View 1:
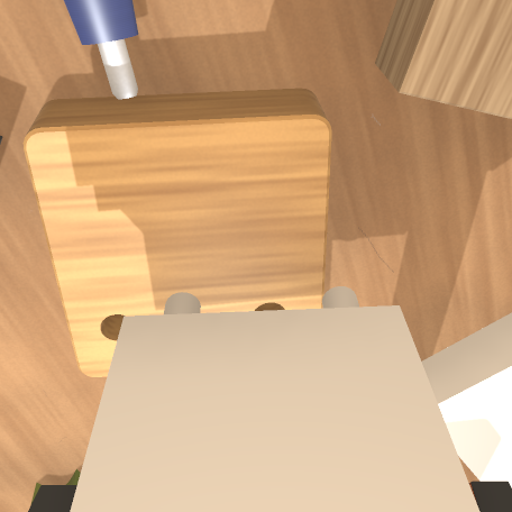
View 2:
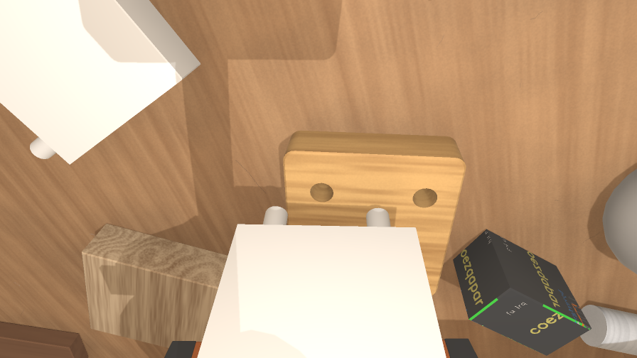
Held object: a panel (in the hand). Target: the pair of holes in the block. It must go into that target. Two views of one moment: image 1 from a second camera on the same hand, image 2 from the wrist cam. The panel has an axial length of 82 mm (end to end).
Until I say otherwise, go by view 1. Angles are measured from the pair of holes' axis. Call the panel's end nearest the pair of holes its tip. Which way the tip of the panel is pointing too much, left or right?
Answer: It points too much to the right.
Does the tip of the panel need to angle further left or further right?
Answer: Further left
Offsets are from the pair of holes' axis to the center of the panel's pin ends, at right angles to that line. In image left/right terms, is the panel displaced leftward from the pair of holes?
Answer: No
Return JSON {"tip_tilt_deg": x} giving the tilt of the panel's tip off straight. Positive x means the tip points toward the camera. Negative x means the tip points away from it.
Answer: {"tip_tilt_deg": -4}
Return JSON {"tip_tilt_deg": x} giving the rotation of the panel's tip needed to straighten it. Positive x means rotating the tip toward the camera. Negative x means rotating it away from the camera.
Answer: {"tip_tilt_deg": 4}
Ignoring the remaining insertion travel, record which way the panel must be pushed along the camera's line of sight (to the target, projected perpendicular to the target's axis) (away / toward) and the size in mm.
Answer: Away, 8 mm
